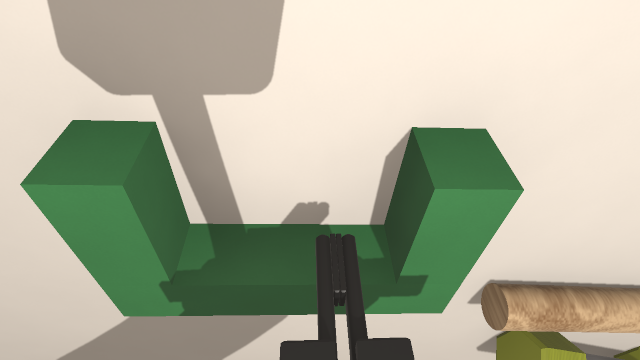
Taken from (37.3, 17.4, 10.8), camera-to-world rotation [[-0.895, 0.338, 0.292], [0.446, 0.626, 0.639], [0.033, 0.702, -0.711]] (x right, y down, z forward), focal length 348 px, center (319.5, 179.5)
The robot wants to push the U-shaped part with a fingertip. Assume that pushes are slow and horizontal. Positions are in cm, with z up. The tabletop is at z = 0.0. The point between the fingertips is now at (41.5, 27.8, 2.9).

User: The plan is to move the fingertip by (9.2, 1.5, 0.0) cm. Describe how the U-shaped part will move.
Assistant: It slides, and turns counterclockwise by about 15° (seen from above).

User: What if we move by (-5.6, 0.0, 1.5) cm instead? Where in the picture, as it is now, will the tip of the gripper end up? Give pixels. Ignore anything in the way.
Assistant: (502, 230)

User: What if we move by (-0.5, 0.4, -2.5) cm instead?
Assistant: (344, 195)

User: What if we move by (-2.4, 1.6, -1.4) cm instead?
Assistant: (399, 217)

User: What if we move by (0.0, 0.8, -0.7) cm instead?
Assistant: (341, 236)

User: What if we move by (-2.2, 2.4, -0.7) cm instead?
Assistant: (404, 241)

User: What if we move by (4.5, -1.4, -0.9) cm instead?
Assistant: (221, 237)
